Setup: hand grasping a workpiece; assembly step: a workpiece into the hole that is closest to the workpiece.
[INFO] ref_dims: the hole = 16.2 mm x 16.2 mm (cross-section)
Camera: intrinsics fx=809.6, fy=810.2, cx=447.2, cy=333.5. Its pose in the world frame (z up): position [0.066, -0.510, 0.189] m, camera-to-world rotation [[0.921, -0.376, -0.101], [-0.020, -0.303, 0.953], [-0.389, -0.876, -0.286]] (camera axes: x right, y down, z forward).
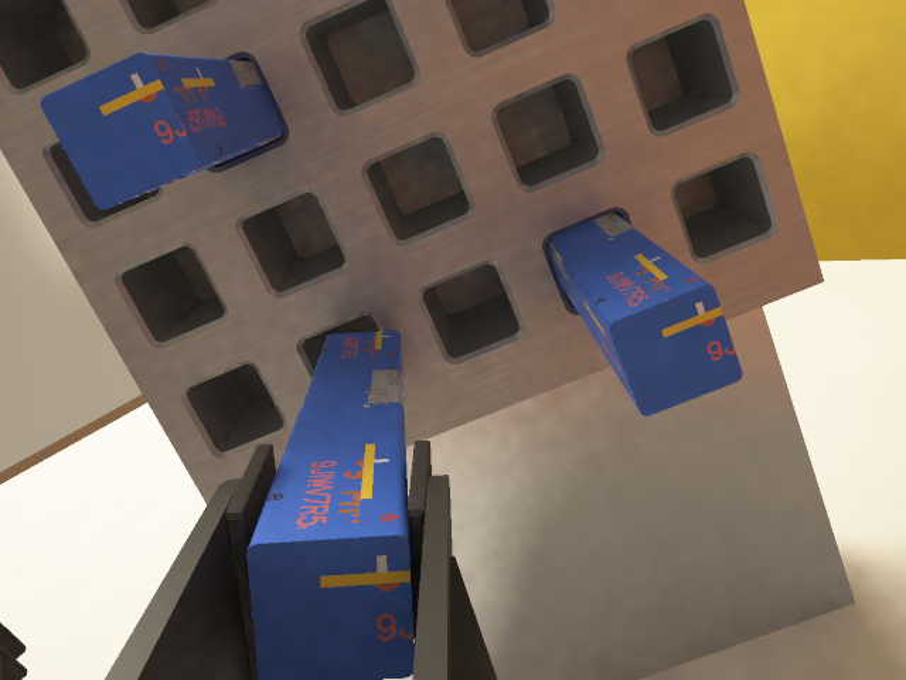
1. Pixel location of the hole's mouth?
(351, 362)
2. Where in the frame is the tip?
(365, 368)
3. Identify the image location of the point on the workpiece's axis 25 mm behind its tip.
(360, 405)
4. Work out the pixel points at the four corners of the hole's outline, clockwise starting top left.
(298, 343), (370, 313), (402, 381), (332, 410)
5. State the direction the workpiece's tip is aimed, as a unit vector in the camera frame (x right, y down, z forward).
[-0.07, -0.21, 0.97]
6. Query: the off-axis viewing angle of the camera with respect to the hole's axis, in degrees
20°
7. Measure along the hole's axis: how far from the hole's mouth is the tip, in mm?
5 mm
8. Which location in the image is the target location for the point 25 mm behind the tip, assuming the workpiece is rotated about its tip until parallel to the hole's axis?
(354, 418)
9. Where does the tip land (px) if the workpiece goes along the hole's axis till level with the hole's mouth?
(367, 359)
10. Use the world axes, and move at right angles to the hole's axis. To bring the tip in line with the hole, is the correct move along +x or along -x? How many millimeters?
-x, 3 mm
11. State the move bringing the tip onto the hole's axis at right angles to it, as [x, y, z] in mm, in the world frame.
[-3.4, 0.0, 0.7]
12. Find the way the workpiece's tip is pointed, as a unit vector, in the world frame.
[-0.08, 0.99, -0.07]
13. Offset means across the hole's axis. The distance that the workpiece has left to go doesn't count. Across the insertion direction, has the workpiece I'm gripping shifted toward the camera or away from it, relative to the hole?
It has shifted toward the camera.
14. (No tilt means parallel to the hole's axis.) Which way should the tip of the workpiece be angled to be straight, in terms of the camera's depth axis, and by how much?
Toward the camera, 6°
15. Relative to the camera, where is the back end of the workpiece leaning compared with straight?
Toward the camera
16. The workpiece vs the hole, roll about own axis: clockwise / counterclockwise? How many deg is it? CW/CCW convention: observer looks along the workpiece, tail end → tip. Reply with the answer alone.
Clockwise, 21°
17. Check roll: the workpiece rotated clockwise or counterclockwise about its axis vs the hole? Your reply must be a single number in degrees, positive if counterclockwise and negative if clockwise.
-21
